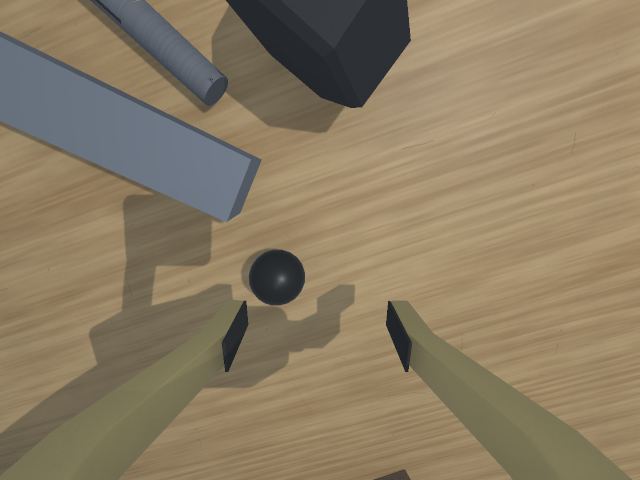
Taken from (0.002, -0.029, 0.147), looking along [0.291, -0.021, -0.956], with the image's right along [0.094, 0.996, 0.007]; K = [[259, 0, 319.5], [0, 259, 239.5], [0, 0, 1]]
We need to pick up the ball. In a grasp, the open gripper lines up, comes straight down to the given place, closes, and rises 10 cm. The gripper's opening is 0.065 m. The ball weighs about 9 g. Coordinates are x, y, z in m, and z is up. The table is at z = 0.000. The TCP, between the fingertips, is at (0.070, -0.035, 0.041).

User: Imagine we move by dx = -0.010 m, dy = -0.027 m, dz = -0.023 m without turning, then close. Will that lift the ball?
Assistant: Yes.
